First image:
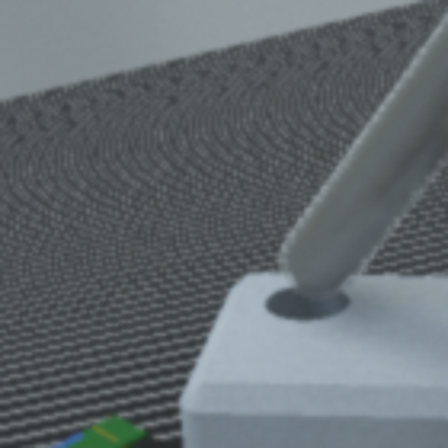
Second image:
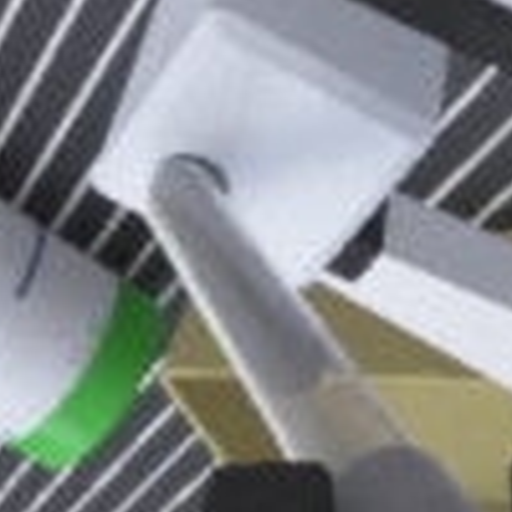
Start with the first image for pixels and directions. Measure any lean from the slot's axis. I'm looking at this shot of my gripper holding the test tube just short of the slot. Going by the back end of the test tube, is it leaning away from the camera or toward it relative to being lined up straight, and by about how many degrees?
Toward the camera, 14°
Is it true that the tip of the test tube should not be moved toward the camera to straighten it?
No
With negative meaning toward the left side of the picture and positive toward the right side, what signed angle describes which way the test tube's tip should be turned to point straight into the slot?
+32°
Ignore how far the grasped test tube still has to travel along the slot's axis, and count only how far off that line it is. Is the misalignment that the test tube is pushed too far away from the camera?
Yes
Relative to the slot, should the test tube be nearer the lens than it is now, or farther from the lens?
Nearer
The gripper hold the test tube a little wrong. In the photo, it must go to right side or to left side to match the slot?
Right side
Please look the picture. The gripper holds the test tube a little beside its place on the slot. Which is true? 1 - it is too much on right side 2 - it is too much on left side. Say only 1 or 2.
2
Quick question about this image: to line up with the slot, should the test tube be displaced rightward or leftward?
It should be displaced rightward.
